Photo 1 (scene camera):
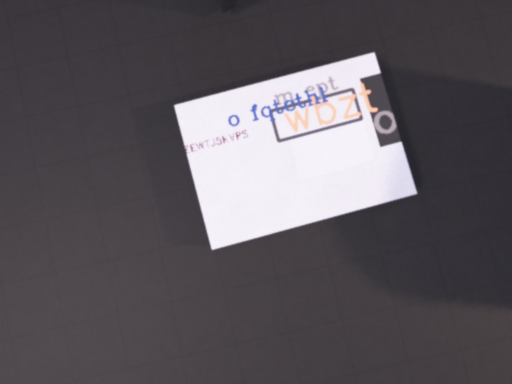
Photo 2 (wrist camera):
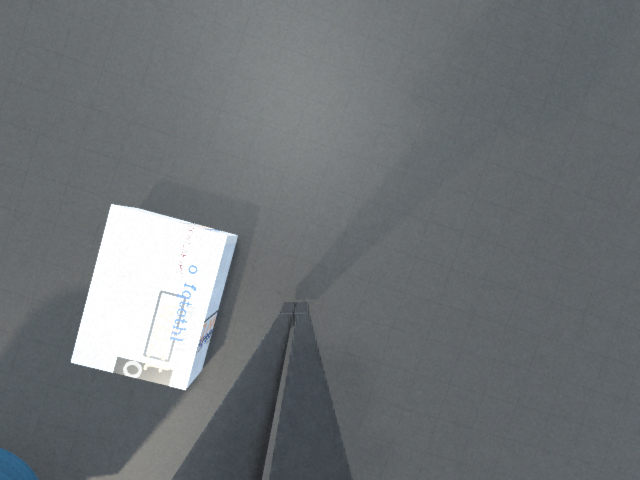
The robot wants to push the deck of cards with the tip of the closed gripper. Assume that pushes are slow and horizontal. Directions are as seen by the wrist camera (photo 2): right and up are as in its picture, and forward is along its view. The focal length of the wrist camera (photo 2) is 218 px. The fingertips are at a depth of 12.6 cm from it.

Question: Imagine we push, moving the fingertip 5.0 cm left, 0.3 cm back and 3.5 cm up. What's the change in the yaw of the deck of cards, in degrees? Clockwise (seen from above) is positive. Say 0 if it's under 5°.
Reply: -20

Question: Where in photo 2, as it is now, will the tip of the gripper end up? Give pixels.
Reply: (207, 248)

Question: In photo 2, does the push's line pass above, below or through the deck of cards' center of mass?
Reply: Above it

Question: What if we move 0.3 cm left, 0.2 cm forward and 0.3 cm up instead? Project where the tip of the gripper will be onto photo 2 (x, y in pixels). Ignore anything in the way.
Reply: (291, 301)
